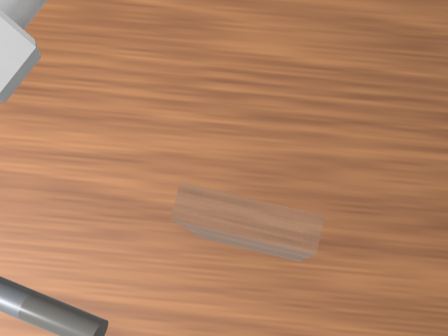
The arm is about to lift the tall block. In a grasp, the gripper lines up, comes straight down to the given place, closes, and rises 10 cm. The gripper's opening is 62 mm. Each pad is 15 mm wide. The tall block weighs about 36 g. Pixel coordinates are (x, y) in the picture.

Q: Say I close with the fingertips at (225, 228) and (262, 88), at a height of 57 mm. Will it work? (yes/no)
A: no
